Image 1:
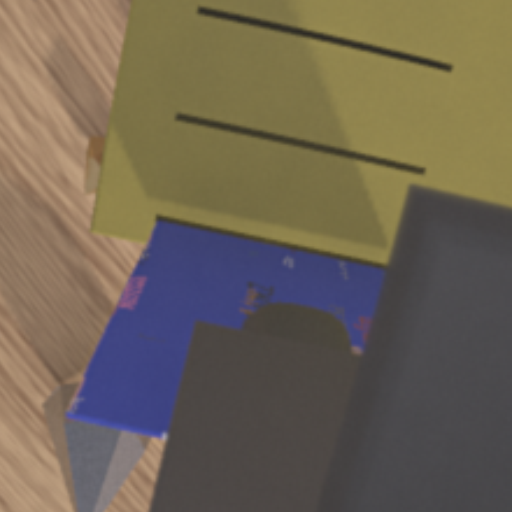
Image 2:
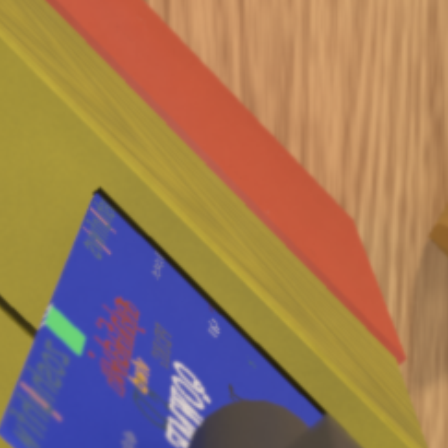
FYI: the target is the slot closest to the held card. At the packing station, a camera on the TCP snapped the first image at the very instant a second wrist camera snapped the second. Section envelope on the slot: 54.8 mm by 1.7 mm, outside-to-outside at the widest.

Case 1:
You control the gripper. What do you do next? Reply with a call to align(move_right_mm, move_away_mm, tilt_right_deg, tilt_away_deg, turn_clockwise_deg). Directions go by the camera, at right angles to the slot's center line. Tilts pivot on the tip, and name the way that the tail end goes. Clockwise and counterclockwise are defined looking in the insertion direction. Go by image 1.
align(-0.3, -0.1, 0, 0, 0)
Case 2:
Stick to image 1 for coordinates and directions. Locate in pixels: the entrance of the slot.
(277, 244)
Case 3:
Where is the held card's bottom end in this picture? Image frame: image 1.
(278, 248)
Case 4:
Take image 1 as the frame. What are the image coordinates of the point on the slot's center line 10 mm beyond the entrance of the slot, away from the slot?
(277, 259)
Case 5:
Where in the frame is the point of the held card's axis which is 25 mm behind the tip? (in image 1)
(277, 289)
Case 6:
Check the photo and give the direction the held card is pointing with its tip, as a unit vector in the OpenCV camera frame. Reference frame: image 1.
[0.01, -0.32, 0.95]
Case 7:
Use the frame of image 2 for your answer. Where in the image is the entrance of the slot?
(223, 316)
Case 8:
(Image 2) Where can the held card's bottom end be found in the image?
(222, 320)
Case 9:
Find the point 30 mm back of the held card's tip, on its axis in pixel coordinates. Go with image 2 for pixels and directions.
(222, 395)
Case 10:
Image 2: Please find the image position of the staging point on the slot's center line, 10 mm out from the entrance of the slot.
(223, 338)
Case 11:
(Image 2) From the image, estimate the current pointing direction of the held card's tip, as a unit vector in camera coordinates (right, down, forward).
[0.01, -0.32, 0.95]
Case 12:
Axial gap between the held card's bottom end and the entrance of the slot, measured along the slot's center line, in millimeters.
3 mm
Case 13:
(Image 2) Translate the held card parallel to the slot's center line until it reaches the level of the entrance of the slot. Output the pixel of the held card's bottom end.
(222, 315)
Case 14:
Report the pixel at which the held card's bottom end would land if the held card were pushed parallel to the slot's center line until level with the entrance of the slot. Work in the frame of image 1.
(278, 244)
